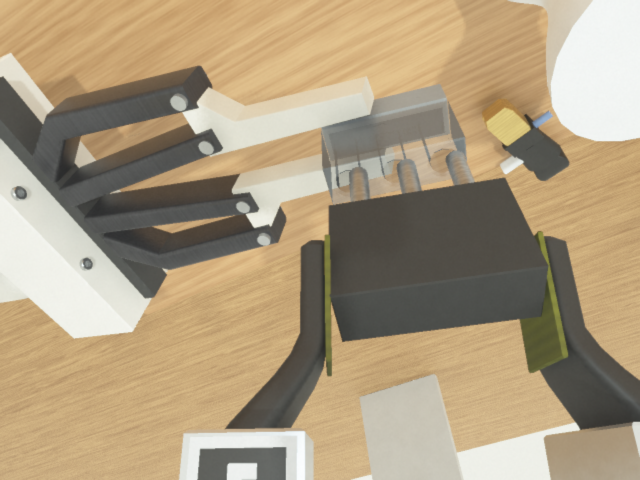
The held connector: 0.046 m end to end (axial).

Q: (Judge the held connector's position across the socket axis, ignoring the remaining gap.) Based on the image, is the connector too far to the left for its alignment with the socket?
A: No

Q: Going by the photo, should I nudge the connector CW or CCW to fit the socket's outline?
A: Nudge it 3° CCW.

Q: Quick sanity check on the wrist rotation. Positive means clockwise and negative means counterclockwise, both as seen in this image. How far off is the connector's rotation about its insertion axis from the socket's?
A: 3°

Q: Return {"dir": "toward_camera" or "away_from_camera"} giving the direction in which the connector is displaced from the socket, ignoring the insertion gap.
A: {"dir": "toward_camera"}

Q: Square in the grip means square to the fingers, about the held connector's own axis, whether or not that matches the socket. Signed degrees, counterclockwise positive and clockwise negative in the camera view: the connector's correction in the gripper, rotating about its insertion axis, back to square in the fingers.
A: -10°

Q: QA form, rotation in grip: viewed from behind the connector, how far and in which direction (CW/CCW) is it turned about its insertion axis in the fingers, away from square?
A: 10° CCW
